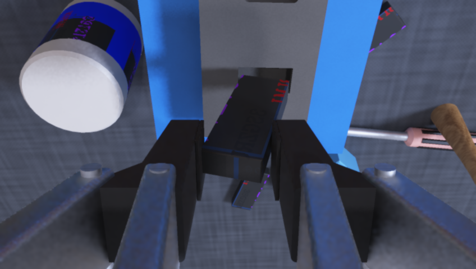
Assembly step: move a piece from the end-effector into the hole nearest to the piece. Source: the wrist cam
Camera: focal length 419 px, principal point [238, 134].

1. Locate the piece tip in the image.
[265, 87]
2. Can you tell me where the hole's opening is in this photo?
[264, 80]
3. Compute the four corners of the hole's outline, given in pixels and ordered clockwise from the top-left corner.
[238, 67], [293, 68], [289, 93], [237, 92]
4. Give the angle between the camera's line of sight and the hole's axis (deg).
34°
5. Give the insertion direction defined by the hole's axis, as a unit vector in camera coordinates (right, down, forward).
[0.00, -0.66, 0.75]
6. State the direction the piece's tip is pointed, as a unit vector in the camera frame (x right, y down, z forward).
[0.25, -0.55, 0.80]
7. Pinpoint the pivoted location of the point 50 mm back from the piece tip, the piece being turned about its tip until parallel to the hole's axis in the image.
[272, 180]
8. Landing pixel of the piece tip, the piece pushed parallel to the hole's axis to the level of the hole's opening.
[263, 73]
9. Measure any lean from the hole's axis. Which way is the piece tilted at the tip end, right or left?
Right
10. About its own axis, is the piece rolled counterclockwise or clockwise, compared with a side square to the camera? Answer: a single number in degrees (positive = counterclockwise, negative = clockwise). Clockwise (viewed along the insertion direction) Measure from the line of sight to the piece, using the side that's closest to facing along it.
18
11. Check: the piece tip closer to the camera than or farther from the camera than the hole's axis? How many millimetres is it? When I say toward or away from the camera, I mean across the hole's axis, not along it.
closer, 3.5 mm
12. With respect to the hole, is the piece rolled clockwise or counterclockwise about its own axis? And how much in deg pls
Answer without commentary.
counterclockwise, 1°
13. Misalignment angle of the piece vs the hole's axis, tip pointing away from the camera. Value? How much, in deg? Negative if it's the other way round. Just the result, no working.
9
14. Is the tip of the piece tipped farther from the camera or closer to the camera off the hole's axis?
farther
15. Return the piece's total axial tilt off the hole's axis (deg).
16°
